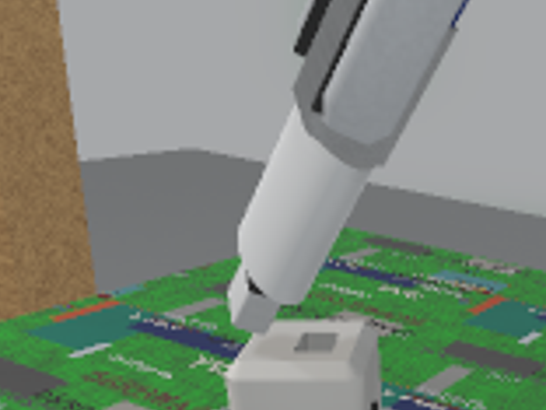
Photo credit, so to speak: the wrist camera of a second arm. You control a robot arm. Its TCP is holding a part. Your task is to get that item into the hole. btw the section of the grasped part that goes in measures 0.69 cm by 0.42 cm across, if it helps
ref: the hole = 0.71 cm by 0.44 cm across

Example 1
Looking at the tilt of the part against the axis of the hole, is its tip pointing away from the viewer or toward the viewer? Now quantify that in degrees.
19° away
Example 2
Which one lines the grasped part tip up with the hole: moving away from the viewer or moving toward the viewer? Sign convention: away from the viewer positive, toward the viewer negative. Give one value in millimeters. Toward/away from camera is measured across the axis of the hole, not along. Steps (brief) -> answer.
Tip at [246, 313], hole at [317, 341]
Gap along the axis ≈ 3.3 mm
Pushed straight in, it lands at [249, 340]
Its miss has a component of 7.0 px away from the viewer
Scale that way ≈ 2.79 px/mm
Offset = 7.0 / 2.79 = 2.5 mm
Final answer: -2.5
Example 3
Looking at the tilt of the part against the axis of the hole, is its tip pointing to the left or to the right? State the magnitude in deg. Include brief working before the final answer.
Tip at [246, 313]
20 mm back along its center line: [315, 171]
If it were straight, that would be at [221, 134]
The difference has a component of 89.6 px to the right
At about 9.59 px/mm, that's 89.6 / 9.59 = 9.3 mm
Its tail end leans asin(9.3 / 20) = 28° that way, so its tip points to the left
Final answer: 28° left
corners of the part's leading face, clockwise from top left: [226, 291], [259, 300], [266, 337], [231, 327]
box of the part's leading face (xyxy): [226, 291, 266, 337]
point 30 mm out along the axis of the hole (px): [290, 65]
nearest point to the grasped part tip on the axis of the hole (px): [314, 315]
